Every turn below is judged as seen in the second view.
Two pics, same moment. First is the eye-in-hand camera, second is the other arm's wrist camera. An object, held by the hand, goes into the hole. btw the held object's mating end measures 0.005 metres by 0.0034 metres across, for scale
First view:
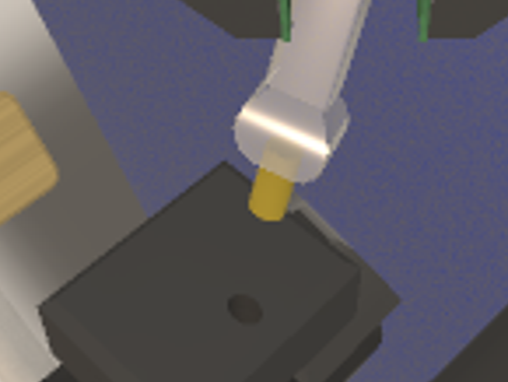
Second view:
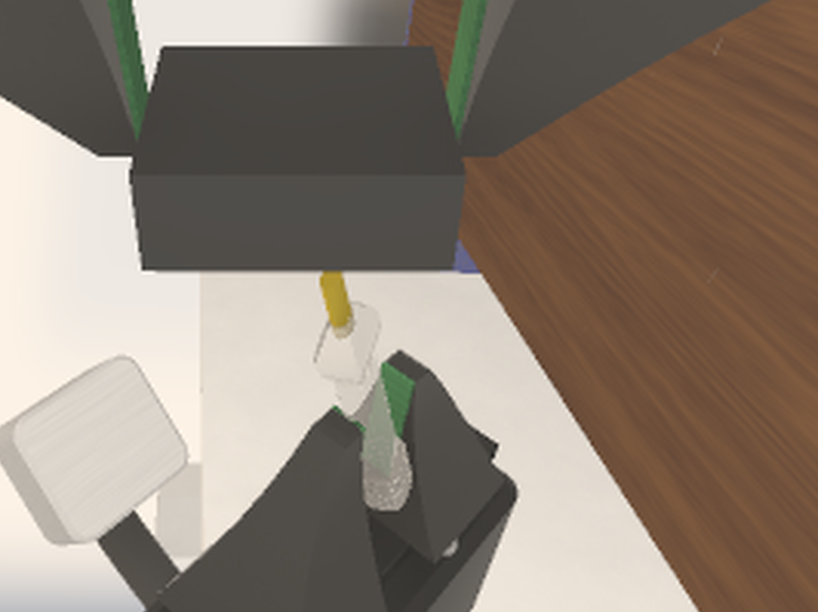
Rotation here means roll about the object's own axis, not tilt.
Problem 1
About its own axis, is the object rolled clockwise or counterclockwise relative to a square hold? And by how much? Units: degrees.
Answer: counterclockwise, 20.3°

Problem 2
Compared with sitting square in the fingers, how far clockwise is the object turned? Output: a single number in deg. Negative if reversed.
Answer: -20.3
